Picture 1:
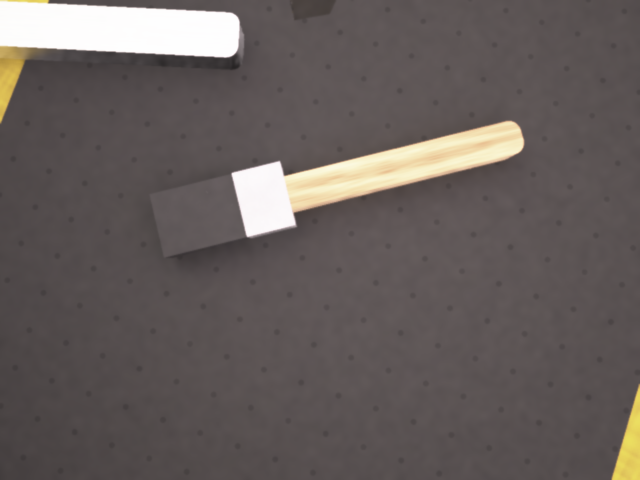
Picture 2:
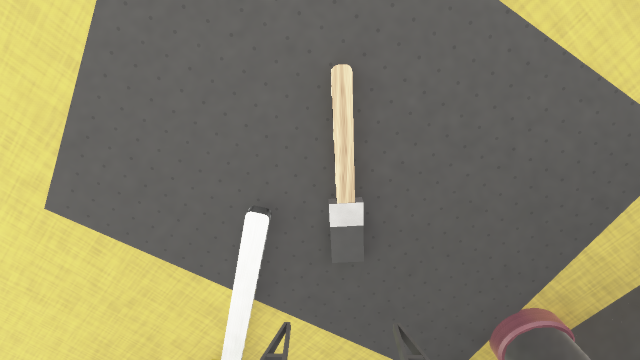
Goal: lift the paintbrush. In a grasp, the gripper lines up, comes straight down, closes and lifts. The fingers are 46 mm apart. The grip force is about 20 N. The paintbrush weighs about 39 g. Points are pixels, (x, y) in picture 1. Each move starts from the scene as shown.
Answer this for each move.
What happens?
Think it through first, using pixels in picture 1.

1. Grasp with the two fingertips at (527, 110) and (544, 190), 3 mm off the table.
Way in: clear.
Between the pads: nothing. They close 9 mm to the side of it.
Answer: The fingers miss it, and close on air.

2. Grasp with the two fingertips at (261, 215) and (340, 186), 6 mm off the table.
Way in: a finger hits the paintbrush at (258, 210).
Answer: A finger hits the paintbrush on the way in.

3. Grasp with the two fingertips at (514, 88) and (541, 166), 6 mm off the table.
Way in: clear.
Between the pads: nothing. They close 6 mm to the side of it.
Answer: The fingers miss it, and close on air.

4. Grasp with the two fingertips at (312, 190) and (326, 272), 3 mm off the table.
Way in: a finger hits the paintbrush at (314, 181).
Answer: A finger hits the paintbrush on the way in.
